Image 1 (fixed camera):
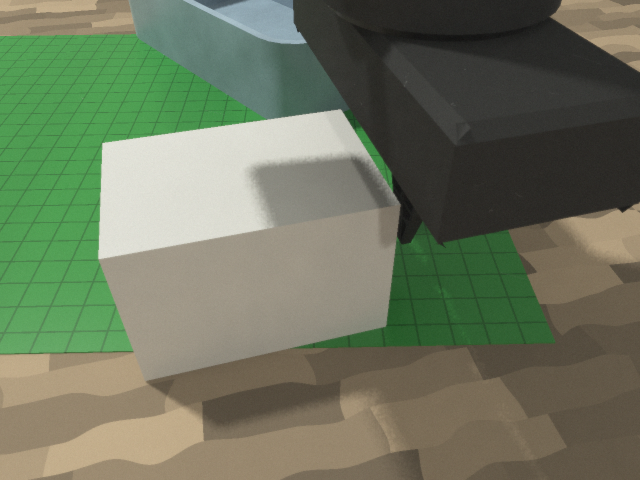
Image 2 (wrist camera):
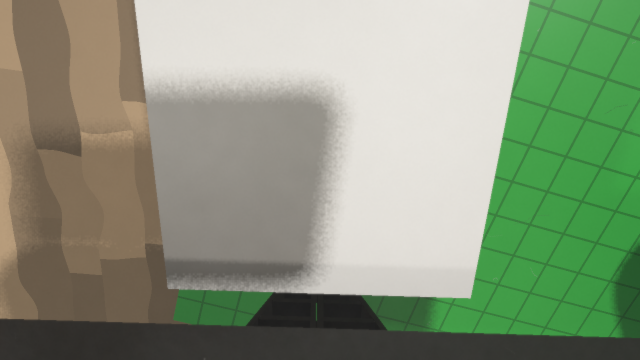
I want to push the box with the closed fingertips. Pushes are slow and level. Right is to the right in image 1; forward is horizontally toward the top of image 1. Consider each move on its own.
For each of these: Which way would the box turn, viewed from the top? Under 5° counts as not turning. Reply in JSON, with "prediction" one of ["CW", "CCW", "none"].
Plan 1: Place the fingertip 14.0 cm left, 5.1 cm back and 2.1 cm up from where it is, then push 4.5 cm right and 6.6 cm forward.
{"prediction": "CW"}
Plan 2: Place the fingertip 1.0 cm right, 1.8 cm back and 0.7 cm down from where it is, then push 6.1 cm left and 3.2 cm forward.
{"prediction": "CCW"}
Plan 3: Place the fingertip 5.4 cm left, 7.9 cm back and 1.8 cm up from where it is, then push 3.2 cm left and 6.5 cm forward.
{"prediction": "CW"}
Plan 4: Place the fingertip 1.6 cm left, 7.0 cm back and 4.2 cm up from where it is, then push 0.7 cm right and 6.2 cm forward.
{"prediction": "CCW"}
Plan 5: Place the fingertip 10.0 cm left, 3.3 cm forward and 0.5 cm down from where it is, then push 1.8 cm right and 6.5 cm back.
{"prediction": "CCW"}
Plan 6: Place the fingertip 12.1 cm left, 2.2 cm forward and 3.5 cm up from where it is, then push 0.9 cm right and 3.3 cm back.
{"prediction": "CCW"}
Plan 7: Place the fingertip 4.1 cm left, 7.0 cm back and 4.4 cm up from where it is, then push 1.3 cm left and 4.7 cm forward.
{"prediction": "CCW"}
